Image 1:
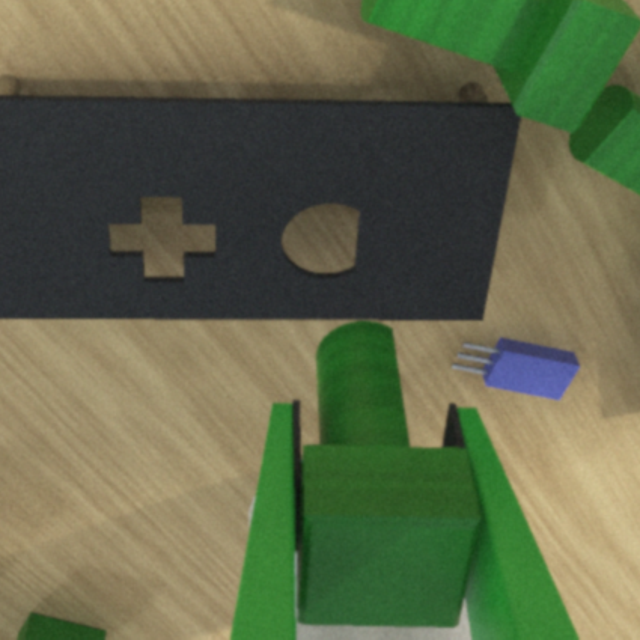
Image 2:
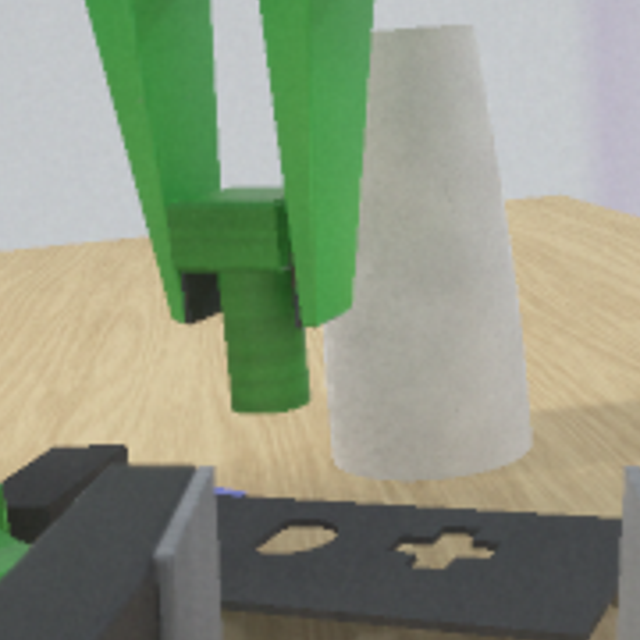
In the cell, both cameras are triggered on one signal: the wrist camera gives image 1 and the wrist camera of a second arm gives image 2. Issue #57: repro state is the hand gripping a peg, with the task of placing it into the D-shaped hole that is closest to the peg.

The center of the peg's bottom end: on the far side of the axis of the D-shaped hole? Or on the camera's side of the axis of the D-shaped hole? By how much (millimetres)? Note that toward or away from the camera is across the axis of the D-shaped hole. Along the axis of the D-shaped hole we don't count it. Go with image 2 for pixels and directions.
Far side, 6.1 mm
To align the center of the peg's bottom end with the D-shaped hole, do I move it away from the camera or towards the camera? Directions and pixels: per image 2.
Towards
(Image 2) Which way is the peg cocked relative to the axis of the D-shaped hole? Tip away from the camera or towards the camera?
Away
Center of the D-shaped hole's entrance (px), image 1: x=328, y=242
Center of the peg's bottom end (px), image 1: x=362, y=356
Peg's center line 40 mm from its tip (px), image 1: x=385, y=570
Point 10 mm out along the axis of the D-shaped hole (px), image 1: x=332, y=276
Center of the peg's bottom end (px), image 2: x=269, y=402
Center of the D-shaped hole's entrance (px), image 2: x=291, y=535
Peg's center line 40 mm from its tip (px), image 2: x=250, y=200
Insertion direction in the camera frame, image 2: [0.08, 0.97, 0.22]
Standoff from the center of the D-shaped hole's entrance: 25.7 mm
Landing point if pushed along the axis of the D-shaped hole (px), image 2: x=283, y=525
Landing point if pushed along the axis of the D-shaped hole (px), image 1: x=348, y=261
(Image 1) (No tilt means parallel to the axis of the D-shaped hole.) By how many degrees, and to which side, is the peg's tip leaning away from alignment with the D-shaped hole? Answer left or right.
1.6 degrees, right
